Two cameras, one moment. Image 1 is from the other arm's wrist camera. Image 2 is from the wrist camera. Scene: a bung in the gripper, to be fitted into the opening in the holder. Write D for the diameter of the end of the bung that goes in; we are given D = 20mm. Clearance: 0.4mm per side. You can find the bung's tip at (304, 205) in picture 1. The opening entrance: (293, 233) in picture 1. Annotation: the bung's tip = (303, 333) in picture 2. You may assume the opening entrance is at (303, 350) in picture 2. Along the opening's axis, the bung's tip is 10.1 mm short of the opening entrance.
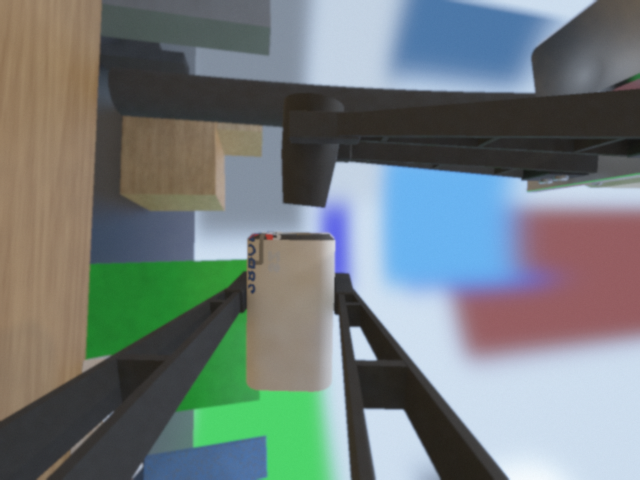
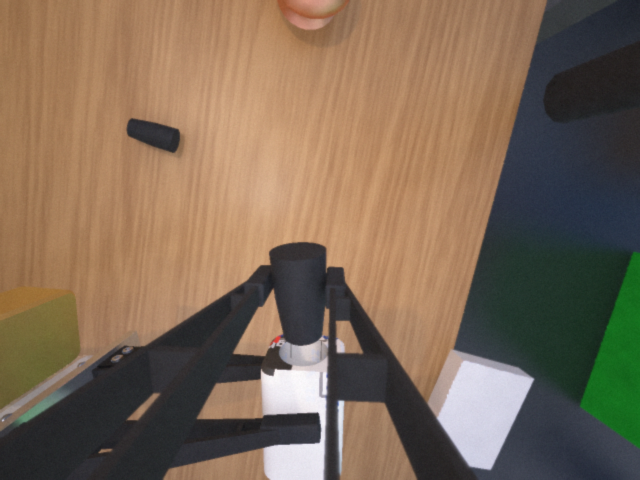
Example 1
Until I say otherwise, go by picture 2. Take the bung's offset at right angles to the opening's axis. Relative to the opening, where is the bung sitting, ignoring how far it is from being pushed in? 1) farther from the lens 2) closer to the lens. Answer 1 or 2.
2
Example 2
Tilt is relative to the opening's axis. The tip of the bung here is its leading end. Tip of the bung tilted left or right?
Right
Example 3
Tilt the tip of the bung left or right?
Left
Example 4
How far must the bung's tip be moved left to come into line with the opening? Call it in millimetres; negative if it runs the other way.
-0.3
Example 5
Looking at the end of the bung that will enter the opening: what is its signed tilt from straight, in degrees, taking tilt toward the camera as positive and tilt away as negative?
-5°
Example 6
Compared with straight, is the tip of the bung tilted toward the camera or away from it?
The tip is tilted 5° away from the camera.
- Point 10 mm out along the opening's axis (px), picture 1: (294, 205)
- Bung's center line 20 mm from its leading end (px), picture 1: (309, 149)
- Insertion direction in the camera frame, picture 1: [-0.02, 1.00, 0.05]
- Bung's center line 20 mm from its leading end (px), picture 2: (300, 288)
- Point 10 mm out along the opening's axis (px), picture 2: (303, 329)
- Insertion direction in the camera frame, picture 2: [-0.02, 0.98, 0.20]
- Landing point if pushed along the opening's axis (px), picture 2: (303, 355)
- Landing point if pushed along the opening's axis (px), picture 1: (303, 233)
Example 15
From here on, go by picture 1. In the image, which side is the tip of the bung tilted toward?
Left
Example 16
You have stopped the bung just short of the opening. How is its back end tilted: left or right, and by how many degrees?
Right, 5°
